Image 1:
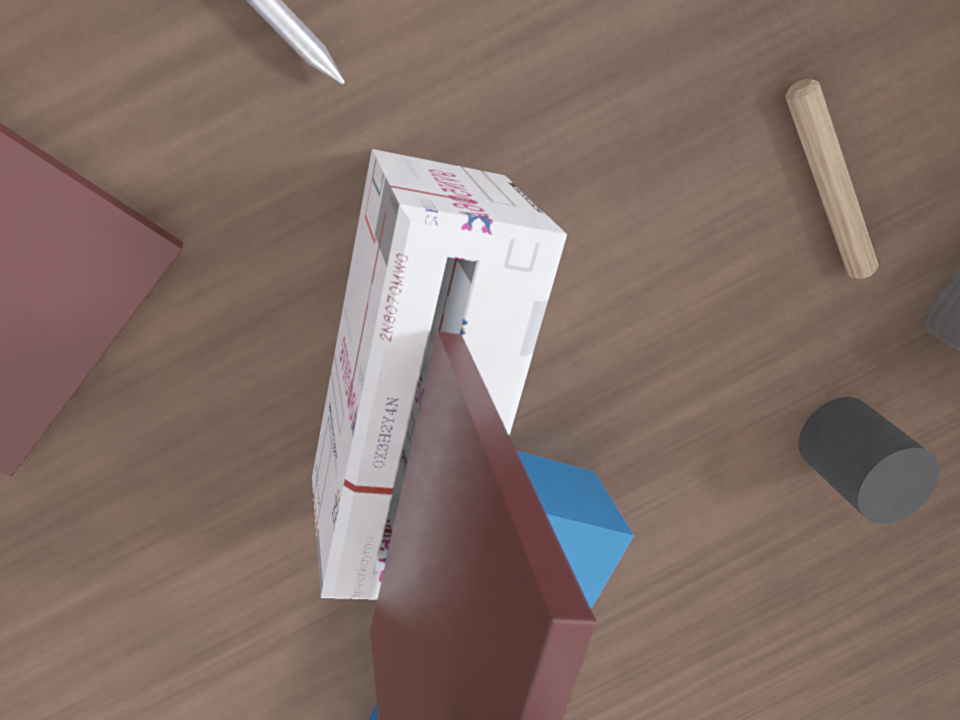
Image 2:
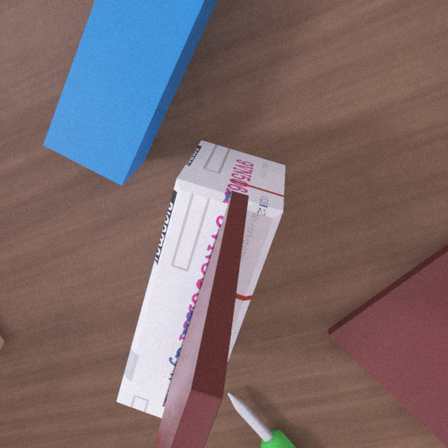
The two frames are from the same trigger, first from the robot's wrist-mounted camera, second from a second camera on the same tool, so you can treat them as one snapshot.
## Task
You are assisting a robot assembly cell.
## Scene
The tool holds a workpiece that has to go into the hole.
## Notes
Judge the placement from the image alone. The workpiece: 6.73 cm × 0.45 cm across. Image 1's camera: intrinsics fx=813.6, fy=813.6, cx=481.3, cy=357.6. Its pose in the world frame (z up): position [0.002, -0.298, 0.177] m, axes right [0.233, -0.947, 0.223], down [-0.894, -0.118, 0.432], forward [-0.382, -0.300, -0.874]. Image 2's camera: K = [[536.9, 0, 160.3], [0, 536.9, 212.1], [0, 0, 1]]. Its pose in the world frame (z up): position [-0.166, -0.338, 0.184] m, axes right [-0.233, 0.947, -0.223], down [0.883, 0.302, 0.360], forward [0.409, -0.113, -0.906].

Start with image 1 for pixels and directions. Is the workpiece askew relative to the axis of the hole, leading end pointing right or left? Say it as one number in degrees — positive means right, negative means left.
1

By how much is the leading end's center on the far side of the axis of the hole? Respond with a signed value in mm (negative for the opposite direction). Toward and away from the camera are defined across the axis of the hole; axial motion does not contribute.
11.6

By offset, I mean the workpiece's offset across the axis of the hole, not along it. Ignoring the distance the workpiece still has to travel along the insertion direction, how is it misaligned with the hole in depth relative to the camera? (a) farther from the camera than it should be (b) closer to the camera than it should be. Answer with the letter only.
a

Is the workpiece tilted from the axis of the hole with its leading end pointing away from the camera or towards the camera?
Away

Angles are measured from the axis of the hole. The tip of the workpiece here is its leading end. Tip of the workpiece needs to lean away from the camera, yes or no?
No

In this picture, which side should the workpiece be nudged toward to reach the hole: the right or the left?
It should be nudged toward the right.

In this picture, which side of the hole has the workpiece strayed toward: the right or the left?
It has strayed toward the left.
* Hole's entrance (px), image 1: [422, 429]
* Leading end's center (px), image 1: [412, 493]
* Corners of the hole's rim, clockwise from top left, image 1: [447, 257], [477, 262], [401, 573], [374, 572]
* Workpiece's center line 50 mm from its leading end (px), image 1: [455, 692]
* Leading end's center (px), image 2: [206, 295]
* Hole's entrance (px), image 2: [197, 326]
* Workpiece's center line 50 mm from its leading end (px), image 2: [178, 427]
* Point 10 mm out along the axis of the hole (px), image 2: [192, 345]
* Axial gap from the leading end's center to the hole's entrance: 2.5 mm
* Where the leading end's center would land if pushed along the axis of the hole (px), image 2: [208, 291]
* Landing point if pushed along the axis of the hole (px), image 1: [410, 485]
